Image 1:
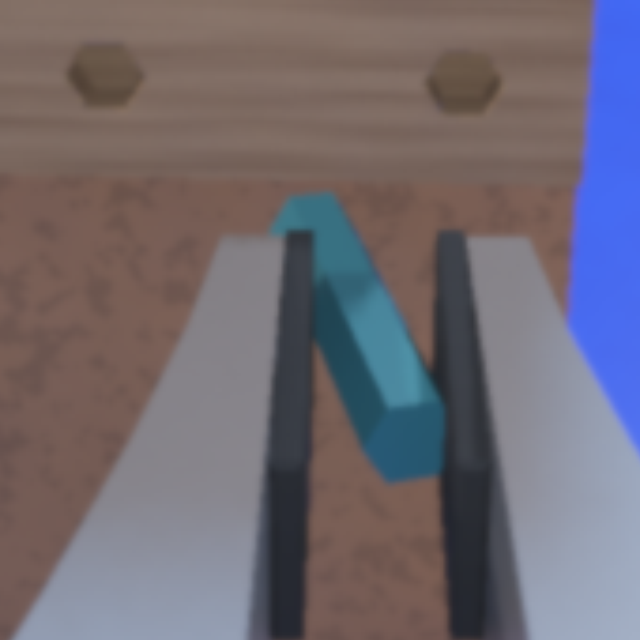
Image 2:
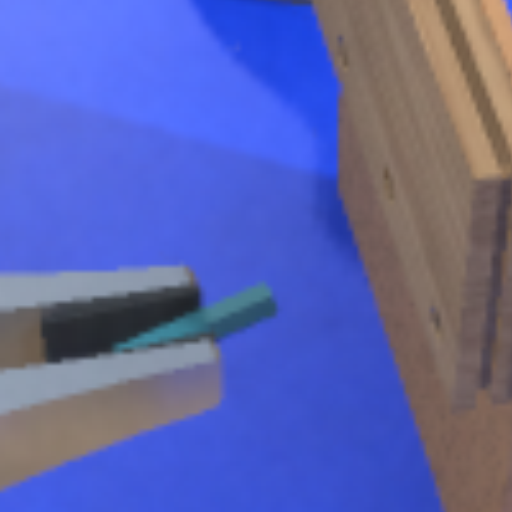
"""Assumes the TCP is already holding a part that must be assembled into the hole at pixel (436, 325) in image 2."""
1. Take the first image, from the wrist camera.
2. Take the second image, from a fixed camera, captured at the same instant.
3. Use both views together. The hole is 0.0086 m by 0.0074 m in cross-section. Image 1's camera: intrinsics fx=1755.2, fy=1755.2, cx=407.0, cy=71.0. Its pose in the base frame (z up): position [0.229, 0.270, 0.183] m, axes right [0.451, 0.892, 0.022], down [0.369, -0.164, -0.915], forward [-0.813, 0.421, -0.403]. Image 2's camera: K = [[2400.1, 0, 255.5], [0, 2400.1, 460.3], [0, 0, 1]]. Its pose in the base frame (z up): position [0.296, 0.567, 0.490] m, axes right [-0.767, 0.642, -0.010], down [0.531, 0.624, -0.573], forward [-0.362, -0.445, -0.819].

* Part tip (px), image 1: (310, 227)
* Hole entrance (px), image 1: (464, 84)
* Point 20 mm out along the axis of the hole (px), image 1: (469, 167)
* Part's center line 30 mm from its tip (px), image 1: (397, 409)
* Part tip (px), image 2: (268, 298)
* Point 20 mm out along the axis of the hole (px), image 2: (341, 343)
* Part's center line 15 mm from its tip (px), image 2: (204, 327)
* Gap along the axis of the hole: 31.7 mm
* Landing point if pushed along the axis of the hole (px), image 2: (417, 271)
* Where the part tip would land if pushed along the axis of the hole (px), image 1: (326, 87)
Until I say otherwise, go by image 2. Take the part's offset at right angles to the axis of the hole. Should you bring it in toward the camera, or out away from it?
In toward the camera
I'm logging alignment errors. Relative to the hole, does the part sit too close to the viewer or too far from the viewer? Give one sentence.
It sits too far from the viewer.
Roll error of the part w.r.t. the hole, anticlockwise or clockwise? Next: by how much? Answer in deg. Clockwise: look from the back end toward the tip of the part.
0°
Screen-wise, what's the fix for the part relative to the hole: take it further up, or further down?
Take it further down on the screen.
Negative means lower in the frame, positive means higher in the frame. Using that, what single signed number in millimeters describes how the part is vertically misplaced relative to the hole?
+11.6 mm
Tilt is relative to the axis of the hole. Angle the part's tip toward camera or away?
toward
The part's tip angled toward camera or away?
away
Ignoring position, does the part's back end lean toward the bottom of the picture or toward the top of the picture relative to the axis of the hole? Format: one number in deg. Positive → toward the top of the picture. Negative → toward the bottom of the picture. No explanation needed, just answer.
-13
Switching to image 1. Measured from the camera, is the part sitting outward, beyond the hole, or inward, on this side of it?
Outward
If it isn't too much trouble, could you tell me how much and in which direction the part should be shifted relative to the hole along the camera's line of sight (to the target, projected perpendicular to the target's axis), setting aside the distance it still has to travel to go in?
0.7 mm toward the camera
